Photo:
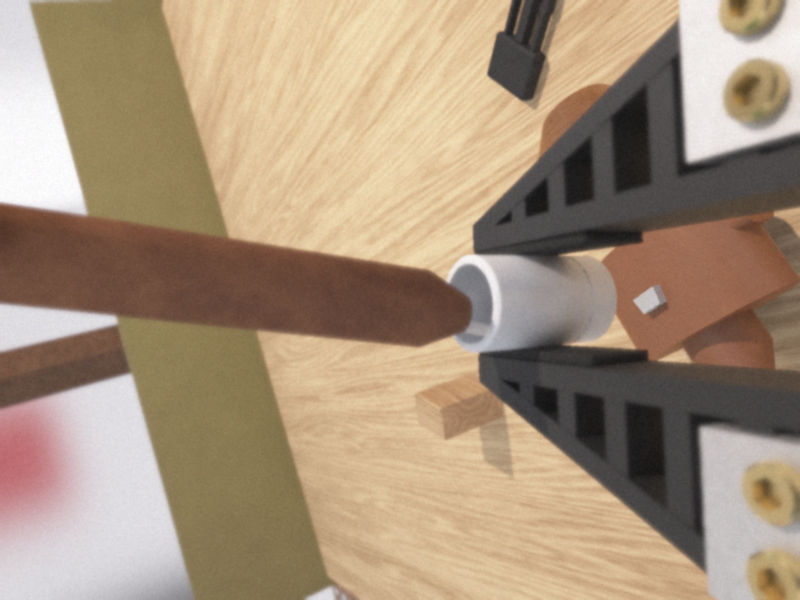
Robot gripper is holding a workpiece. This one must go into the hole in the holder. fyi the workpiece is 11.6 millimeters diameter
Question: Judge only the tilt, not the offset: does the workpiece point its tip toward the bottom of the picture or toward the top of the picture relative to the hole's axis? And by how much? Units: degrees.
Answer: down, 9 deg

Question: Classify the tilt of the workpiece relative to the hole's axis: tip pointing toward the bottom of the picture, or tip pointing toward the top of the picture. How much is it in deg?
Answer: down, 9 deg

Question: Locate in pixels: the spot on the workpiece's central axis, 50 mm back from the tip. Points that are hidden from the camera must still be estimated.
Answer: (100, 266)

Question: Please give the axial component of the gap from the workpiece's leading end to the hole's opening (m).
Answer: 0.0014 m

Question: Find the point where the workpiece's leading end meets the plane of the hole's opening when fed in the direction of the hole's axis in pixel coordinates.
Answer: (470, 313)

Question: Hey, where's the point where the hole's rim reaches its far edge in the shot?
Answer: (446, 305)

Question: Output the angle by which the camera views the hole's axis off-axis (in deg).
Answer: 55 deg

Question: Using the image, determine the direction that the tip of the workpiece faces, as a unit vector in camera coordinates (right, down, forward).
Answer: [0.91, 0.12, 0.39]

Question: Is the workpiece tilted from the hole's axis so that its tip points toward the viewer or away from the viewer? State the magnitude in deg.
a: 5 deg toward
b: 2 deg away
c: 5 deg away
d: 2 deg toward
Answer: a

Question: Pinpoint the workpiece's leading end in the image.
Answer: (462, 313)
